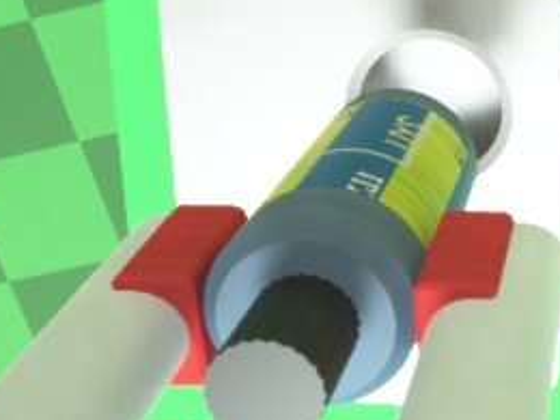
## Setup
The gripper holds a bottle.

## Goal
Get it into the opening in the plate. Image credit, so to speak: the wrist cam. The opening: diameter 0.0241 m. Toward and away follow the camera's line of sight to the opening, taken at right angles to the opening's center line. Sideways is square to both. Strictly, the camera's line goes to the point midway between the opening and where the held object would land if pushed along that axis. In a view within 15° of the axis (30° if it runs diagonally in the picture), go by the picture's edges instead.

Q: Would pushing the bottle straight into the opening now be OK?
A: Yes. It's lined up and straight, so slide it straight in.
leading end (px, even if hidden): (402, 157)
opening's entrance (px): (429, 111)
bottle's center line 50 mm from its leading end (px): (287, 354)
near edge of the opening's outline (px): (465, 52)
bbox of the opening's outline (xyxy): [357, 41, 501, 178]
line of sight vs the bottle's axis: 26°
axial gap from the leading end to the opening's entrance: 19.9 mm
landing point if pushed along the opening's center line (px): (430, 111)
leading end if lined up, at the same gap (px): (400, 157)
